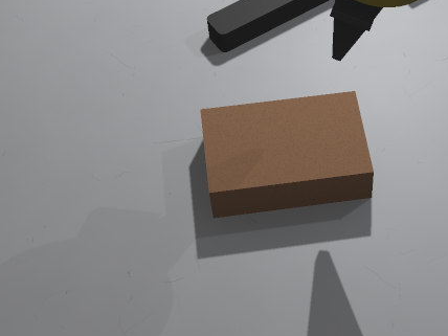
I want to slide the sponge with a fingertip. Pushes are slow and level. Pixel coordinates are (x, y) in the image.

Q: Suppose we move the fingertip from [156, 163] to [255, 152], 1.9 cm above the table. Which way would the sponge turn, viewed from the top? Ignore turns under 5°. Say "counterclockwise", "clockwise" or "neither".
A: neither
